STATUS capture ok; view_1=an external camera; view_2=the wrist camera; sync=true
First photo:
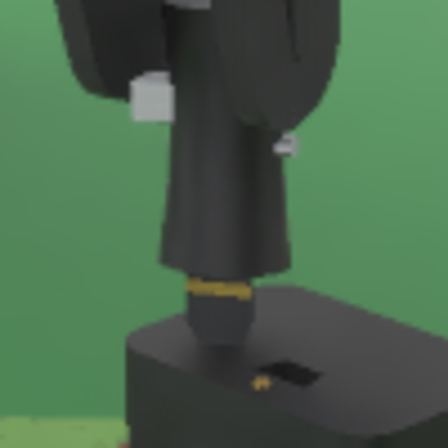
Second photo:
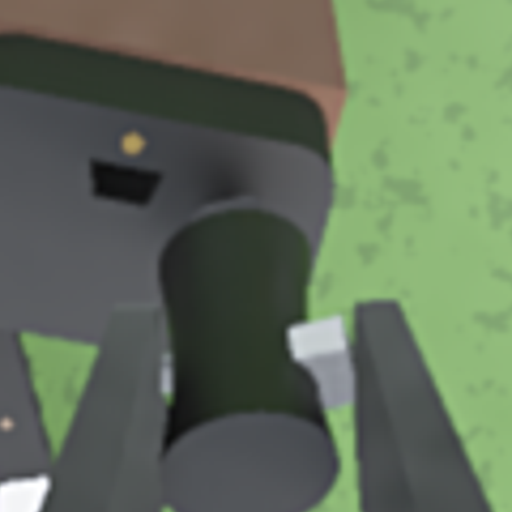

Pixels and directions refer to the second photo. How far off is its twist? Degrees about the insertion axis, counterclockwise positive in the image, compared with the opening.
+29
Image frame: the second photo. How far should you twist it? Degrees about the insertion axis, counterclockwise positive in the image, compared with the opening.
-29
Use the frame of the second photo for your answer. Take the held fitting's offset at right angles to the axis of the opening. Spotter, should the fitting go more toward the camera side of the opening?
Yes
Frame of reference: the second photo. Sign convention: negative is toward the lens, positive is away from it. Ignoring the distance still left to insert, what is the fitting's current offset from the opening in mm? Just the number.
2.3
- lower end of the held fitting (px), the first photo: [223, 341]
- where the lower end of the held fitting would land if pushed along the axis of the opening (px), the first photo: [223, 343]
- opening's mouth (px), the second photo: [123, 184]
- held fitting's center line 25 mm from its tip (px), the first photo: [227, 134]
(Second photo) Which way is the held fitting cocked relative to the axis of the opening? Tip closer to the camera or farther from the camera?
closer
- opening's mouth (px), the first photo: [292, 372]
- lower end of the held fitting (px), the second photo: [230, 210]
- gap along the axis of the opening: 0.03 cm
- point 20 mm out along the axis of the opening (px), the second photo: [111, 281]
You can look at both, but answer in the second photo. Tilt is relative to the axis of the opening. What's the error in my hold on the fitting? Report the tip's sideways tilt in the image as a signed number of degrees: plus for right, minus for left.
-2°
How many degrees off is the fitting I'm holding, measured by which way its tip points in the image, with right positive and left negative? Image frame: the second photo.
-2°
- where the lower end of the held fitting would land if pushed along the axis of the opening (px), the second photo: [230, 209]
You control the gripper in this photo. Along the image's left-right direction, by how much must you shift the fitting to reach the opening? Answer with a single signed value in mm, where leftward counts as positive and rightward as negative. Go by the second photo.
+11.7 mm
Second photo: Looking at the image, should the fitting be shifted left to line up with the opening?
Yes
